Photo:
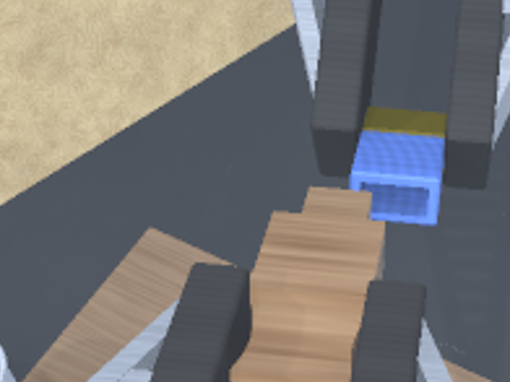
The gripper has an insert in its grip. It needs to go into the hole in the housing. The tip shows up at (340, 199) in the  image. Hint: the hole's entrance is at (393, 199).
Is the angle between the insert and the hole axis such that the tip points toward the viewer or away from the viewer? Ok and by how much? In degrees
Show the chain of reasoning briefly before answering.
If it were straight, the insert would be seen about 29° from end-on
It's seen about 31° from end-on
Its tail end leans 31 - 29 = 2° away from the viewer, so its tip points toward the viewer
=> Toward, 2°

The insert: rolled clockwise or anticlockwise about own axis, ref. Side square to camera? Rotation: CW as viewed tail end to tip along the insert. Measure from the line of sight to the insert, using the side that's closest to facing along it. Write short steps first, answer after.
Across its tip, its midline runs from (311, 197) to (370, 202)
Square to the camera, that would run from (311, 192) to (369, 207)
So it's rolled about 11° anticlockwise
=> Anticlockwise

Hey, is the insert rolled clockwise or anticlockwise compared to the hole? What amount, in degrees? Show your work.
Across its tip, its midline runs from (311, 197) to (370, 202)
Matched to the hole, that would run from (311, 197) to (370, 202)
So it's rolled about 0°
=> 0°

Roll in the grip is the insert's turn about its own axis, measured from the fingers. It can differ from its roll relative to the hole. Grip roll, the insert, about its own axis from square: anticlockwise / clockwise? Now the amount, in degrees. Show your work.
Across its tip, its midline runs from (311, 197) to (370, 202)
Square in the fingers, that would run from (311, 197) to (370, 202)
So it's rolled about 0°
=> 0°

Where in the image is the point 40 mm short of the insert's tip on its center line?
(298, 369)

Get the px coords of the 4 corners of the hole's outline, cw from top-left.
(359, 181), (429, 188), (427, 217), (358, 211)

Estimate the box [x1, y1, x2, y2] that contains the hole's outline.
[358, 181, 429, 217]

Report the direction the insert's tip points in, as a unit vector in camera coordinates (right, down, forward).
[0.09, -0.61, 0.79]

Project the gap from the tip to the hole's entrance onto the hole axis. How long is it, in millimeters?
2.4 mm

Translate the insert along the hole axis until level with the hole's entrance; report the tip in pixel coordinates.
(342, 192)

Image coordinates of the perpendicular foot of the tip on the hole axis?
(392, 207)
